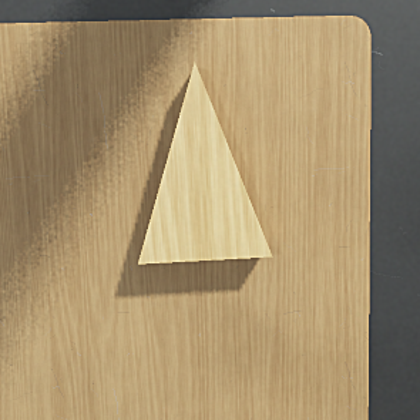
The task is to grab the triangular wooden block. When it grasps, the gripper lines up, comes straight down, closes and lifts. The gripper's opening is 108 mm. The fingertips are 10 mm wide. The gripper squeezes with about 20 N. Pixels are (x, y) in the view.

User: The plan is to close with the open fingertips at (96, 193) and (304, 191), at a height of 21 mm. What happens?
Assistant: It's held firmly, and lifts cleanly.
